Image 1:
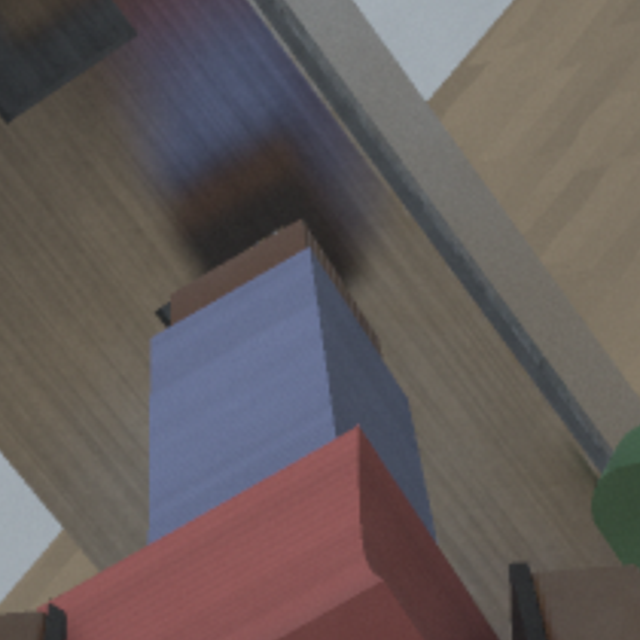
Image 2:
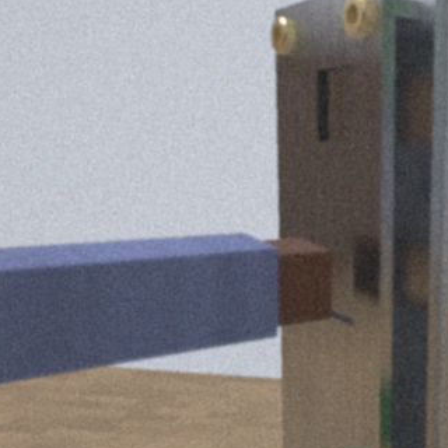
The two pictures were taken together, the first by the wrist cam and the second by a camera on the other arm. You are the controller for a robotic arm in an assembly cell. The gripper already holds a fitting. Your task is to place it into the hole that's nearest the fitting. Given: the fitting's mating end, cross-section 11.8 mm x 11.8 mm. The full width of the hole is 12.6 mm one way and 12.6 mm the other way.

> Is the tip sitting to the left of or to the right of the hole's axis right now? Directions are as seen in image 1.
Right
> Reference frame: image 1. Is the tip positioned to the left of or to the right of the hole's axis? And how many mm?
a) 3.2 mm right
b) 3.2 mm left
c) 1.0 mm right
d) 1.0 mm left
c
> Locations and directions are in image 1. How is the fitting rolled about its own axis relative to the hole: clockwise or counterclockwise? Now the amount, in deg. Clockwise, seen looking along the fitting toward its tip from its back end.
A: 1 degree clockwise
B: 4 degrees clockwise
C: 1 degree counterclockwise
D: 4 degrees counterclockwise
B
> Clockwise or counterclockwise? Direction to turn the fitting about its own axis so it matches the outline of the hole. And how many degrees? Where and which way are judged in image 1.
Counterclockwise, 4 degrees
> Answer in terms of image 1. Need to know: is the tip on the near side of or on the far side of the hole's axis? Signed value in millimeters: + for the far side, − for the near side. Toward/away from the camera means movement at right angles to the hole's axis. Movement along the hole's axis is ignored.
-3.5
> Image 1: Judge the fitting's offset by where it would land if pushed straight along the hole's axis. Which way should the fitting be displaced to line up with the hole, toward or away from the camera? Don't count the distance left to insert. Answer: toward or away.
away
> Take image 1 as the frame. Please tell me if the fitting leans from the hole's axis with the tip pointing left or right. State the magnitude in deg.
0 degrees
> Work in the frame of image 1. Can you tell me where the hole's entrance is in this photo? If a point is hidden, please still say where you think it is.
[263, 327]
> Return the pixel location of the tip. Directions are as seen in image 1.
[275, 313]
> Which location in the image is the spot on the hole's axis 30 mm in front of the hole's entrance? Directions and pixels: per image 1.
[279, 503]
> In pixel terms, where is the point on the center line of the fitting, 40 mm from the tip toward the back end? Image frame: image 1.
[300, 566]
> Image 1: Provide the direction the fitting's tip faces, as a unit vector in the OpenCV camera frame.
[-0.09, -0.31, 0.95]
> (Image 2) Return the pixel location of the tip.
[316, 276]
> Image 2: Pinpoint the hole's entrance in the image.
[335, 285]
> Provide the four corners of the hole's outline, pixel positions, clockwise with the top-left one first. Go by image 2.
[318, 246], [353, 255], [353, 326], [319, 311]
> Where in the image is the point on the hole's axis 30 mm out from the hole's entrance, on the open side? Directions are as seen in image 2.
[166, 306]
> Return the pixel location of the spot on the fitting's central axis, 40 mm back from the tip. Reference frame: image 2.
[55, 306]
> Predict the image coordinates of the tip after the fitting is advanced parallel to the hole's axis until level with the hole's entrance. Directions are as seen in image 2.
[342, 273]
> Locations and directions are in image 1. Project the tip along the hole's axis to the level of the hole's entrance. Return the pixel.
[272, 286]
